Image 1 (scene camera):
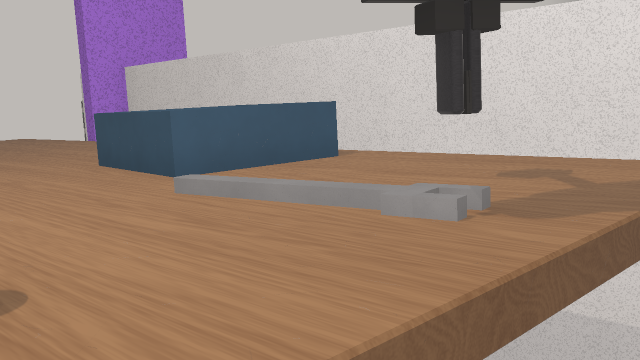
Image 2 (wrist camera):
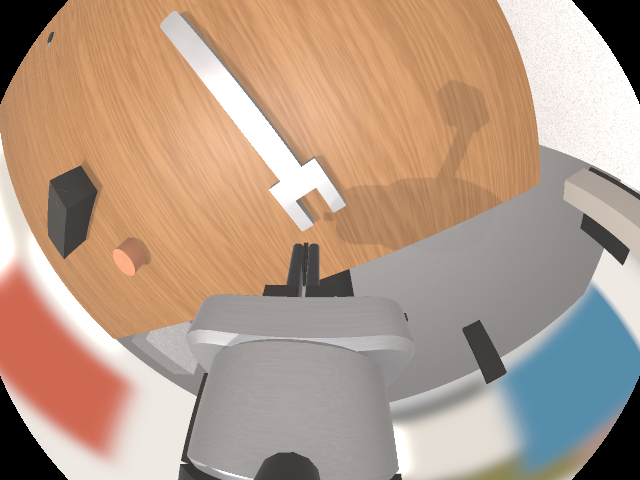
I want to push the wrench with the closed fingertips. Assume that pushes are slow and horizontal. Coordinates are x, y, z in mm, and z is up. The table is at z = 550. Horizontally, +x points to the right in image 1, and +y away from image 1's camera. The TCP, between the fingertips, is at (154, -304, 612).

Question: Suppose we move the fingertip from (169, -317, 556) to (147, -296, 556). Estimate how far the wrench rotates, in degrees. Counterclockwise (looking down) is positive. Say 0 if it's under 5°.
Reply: 0
